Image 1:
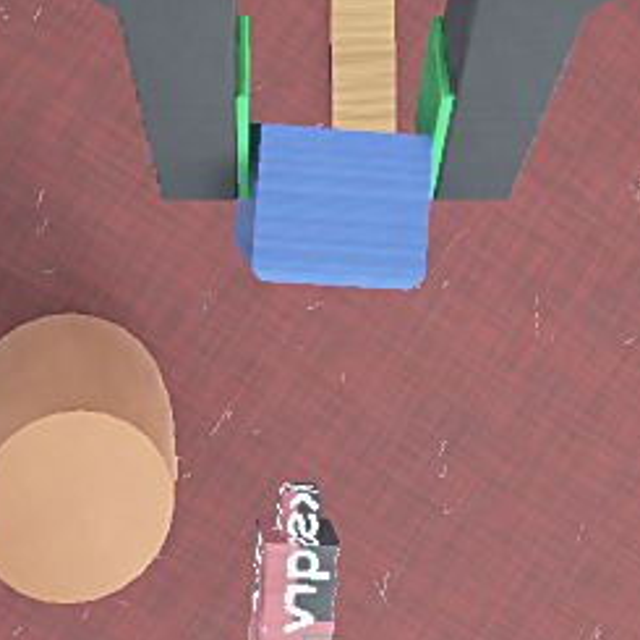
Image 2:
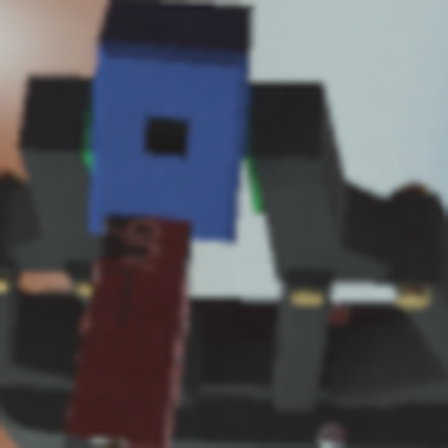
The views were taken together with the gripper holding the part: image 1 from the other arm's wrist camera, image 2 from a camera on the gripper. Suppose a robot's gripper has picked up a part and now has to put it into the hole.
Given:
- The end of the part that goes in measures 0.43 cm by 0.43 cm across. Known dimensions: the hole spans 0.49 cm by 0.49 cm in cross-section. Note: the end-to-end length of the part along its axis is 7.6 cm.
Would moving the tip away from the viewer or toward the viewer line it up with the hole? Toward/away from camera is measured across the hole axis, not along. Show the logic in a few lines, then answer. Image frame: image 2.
Image 2: tip at (150, 231), hole at (166, 136)
Image 1: tip at (300, 487), hole at (318, 269)
Let g be the gap along the axis, d the offset away from image 2's camera, and s the offset to the right in image 2
s ≈ -0.2 mm
In image 2 it looks 9.8 mm out along the axis: 0.47 g + 0.89 d = 9.8
In image 1 it looks 25.1 mm out along the axis: 0.99 g + 0.11 d + 0.03 s = 25.1
Solving: g = 25.6 mm, d = -2.5 mm
Answer: Away
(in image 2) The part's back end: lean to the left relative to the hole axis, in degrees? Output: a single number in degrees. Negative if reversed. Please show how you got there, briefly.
Tip at (150, 231)
30 mm back along its center line: (124, 407)
If it were straight, that would be at (124, 407)
The difference has a component of 0.0 px to the left
At about 11.64 px/mm, that's 0.0 / 11.64 = 0.0 mm
Its back end leans asin(0.0 / 30) = 0° that way
Answer: 0
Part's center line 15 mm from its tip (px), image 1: (290, 617)
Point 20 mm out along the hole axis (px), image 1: (306, 444)
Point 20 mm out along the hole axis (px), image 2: (153, 223)
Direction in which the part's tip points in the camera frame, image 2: [-0.04, -0.32, 0.95]
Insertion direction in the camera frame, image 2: [-0.04, -0.32, 0.95]
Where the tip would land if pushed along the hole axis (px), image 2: (167, 119)
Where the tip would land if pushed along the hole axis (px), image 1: (315, 266)
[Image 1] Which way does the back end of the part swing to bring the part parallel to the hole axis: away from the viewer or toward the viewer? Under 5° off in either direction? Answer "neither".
neither
